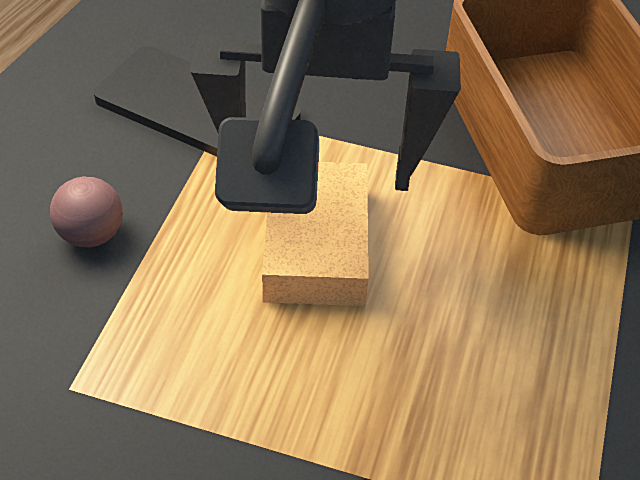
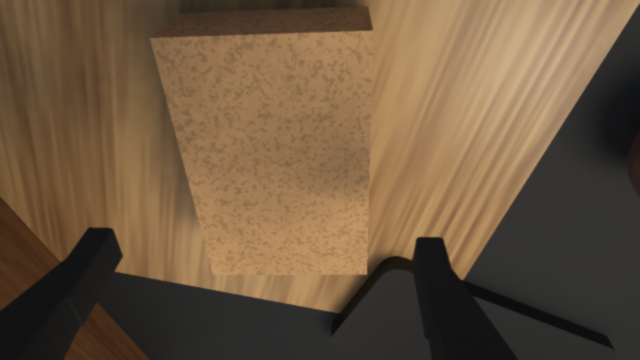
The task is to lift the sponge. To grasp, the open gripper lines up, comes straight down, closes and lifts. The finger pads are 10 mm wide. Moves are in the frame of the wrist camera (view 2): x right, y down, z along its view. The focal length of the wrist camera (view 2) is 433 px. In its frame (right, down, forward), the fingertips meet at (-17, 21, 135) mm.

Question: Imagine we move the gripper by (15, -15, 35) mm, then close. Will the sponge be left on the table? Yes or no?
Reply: No

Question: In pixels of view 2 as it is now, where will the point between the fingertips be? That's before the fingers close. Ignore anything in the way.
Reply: (314, 194)

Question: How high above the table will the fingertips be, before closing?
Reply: 17 mm
